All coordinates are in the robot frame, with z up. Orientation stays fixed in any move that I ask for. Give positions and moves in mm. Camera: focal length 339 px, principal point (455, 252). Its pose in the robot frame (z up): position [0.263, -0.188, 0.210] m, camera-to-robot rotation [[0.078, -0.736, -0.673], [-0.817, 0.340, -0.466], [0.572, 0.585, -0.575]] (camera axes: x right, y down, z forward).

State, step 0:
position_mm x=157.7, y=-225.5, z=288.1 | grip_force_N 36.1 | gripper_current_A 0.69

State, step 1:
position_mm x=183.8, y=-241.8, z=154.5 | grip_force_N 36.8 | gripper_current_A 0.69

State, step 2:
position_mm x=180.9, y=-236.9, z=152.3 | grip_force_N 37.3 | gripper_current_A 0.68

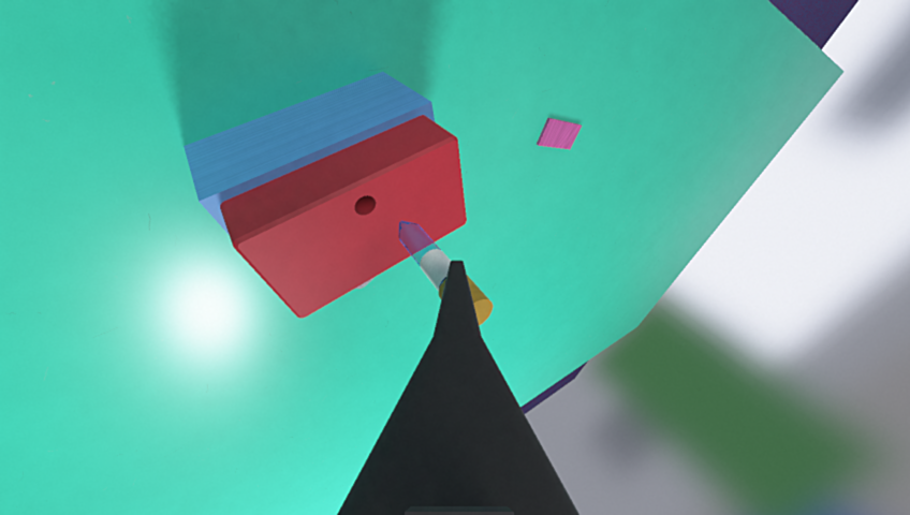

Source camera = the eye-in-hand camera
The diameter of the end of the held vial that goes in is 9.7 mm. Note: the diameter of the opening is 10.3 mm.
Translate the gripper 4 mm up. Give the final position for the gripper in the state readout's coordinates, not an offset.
x=180.9, y=-236.9, z=156.3

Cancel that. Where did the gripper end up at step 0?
x=157.7, y=-225.5, z=288.1

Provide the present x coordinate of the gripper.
180.9

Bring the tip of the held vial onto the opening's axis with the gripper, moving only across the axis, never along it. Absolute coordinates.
x=177.0, y=-231.2, z=152.3
